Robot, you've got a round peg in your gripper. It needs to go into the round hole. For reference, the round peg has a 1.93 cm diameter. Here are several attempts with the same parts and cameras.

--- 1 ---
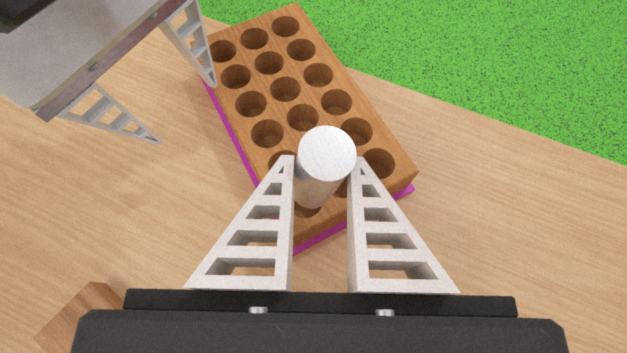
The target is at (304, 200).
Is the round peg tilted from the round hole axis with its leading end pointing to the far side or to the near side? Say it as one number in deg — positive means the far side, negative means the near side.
6
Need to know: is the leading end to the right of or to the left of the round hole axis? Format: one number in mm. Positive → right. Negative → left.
3.7
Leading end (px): (311, 188)
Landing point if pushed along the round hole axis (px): (311, 206)
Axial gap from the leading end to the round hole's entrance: 28.7 mm

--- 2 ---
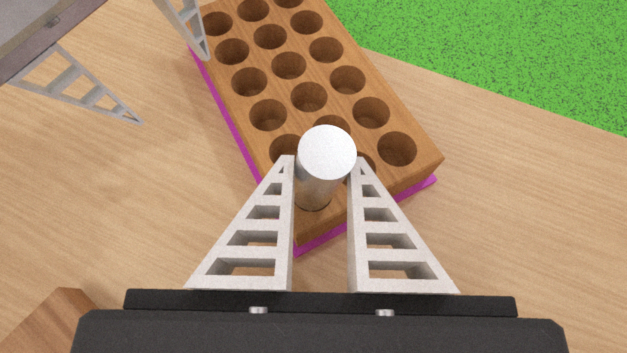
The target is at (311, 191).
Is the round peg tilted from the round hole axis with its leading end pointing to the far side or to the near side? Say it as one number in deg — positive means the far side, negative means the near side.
4
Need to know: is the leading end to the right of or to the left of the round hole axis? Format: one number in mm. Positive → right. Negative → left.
-0.1
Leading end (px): (311, 190)
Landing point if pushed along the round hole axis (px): (311, 191)
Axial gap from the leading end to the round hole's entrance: 2.0 mm

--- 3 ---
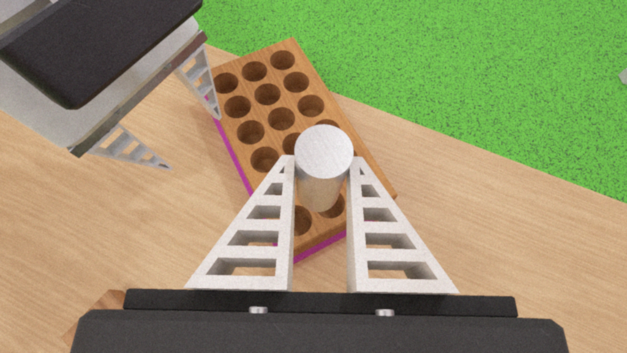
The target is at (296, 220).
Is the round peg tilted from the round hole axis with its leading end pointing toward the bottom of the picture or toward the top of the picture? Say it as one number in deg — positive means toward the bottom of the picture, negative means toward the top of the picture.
-3
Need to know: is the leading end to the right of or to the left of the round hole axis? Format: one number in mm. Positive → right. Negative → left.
12.0
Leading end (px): (317, 191)
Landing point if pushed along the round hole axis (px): (315, 222)
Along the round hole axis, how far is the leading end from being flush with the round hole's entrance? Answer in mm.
Can't tell exactly when looking along the axis: probably 43 to 64 mm. A side view would help.

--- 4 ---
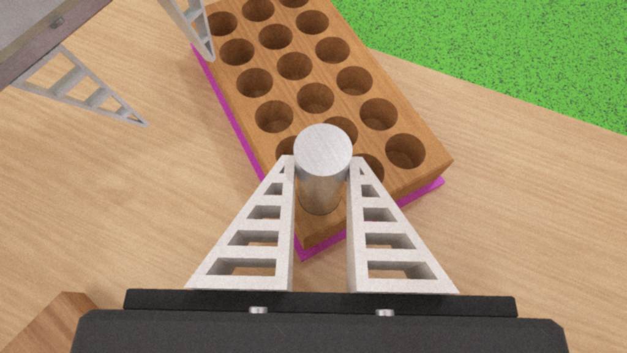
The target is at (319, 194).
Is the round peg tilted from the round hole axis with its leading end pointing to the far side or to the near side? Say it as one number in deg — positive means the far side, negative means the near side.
0
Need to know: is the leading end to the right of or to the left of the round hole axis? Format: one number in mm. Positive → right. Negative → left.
0.0
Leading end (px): (319, 194)
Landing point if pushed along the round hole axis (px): (319, 194)
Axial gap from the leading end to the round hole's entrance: 0.1 mm

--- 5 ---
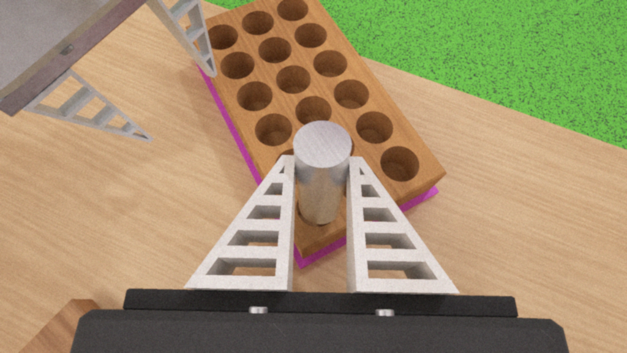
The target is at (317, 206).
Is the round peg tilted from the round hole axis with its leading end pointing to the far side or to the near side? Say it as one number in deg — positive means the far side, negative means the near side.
-9
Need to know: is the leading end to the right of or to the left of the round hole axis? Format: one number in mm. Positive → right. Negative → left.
1.4
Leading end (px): (320, 204)
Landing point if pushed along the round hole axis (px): (319, 209)
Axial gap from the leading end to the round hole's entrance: 9.2 mm

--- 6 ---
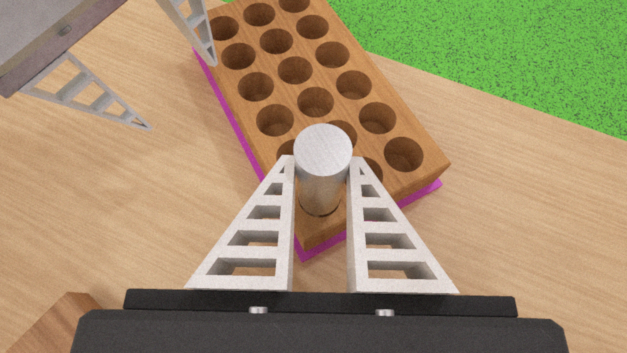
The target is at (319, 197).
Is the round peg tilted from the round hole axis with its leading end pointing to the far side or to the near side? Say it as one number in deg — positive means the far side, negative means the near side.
0
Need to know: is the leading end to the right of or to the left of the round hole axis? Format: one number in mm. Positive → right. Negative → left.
-0.1
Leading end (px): (319, 194)
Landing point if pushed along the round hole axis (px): (319, 197)
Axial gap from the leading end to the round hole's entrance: 3.5 mm

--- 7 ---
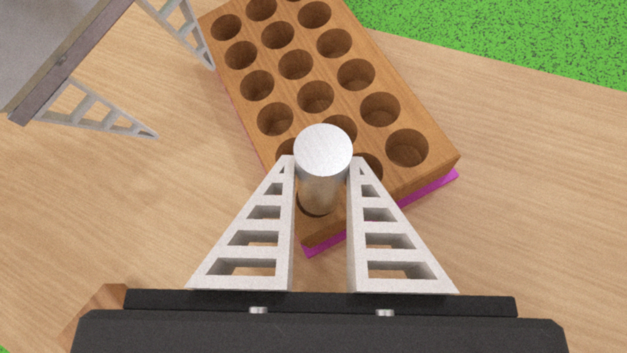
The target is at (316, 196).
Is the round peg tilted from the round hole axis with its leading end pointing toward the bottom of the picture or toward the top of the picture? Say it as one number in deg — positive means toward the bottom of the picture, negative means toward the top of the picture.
4
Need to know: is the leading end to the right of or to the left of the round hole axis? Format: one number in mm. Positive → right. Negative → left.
1.7
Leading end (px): (319, 194)
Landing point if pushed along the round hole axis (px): (320, 195)
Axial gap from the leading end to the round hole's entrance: 2.2 mm

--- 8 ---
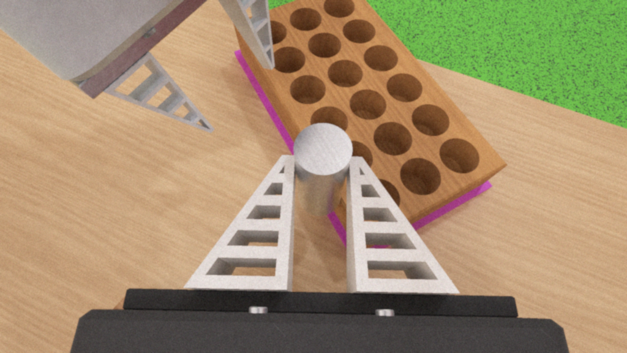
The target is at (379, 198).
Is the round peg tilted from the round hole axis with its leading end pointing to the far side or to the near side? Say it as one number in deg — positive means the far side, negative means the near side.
0
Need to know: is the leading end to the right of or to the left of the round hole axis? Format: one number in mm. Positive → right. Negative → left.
-26.5
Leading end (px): (319, 195)
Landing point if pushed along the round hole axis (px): (319, 198)
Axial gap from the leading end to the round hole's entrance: 4.0 mm
